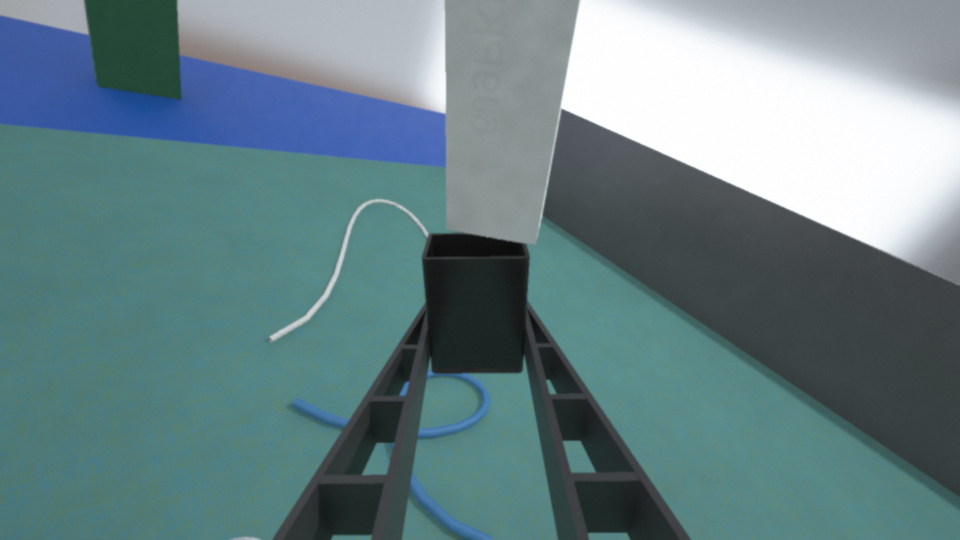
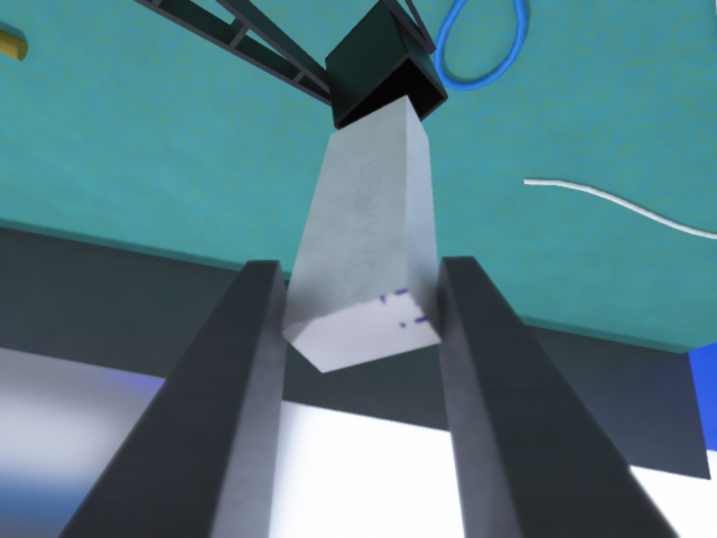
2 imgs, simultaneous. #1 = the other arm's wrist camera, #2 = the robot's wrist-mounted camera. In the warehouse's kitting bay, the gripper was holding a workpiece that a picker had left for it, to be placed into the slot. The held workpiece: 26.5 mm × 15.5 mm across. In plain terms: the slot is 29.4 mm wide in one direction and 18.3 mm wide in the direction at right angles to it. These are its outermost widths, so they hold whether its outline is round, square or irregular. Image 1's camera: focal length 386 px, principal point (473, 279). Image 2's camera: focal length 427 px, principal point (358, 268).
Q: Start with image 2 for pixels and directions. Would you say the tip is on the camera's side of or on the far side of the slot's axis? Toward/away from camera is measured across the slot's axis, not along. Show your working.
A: Image 2: tip at (379, 136), slot at (390, 111)
Image 1: tip at (495, 223), slot at (475, 244)
Let g be the gap along the axis, d the offset away from image 2's camera, and s the offset to the right in image 2
s ≈ -5.4 mm
In image 2 it looks 6.0 mm out along the axis: 0.54 g + 0.84 d + 0.03 s = 6.0
In image 1 it looks 6.3 mm out along the axis: 0.92 g + 0.35 d + 0.18 s = 6.3
Solving: g = 6.8 mm, d = 3.0 mm
Answer: far side

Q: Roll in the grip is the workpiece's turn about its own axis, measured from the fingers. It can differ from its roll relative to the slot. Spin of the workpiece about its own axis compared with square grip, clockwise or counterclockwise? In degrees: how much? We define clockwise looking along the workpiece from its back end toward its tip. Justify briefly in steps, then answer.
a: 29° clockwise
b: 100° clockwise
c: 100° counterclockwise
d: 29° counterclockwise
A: Across its tip, its midline runs from (343, 154) to (417, 117)
Square in the fingers, that would run from (337, 135) to (421, 137)
So it's rolled about 29° counterclockwise
Answer: d

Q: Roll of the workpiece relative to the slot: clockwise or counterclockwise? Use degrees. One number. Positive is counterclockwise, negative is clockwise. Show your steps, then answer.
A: Across its tip, its midline runs from (343, 154) to (417, 117)
Matched to the slot, that would run from (349, 161) to (412, 108)
So it's rolled about 13° clockwise
Answer: -13

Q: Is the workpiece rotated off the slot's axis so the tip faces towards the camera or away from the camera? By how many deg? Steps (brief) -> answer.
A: Tip at (379, 136)
50 mm back along its center line: (368, 239)
If it were straight, that would be at (409, 257)
The difference has a component of 24.0 px towards the camera
At about 2.77 px/mm, that's 24.0 / 2.77 = 8.7 mm
Its back end leans asin(8.7 / 50) = 10° that way, so its tip points away from the camera
Answer: away, 10°

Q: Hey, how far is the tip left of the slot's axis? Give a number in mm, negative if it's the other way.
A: +5.4

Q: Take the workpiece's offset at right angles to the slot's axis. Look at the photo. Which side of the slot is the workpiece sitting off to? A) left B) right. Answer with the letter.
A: A
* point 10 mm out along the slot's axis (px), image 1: (475, 214)
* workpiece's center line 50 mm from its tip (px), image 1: (512, 32)
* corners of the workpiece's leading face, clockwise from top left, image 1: (460, 204), (541, 217), (535, 245), (446, 230)
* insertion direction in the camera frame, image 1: [0.02, 0.88, 0.47]
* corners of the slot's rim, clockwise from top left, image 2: (337, 124), (408, 56), (444, 97), (375, 156)
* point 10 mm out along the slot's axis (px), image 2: (395, 129)
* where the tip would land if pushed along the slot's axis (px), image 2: (376, 124)
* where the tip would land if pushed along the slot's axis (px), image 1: (495, 244)
